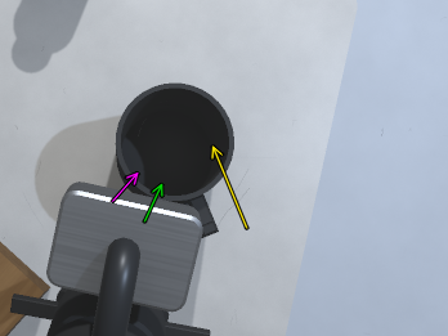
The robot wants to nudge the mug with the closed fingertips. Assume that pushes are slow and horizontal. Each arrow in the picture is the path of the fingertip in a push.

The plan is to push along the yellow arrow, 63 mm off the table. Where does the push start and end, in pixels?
From (246, 228) to (213, 147)

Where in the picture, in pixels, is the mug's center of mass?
(172, 158)

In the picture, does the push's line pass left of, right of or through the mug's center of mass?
Right of it

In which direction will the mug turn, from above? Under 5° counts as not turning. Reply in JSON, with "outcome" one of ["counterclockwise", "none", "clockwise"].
{"outcome": "counterclockwise"}
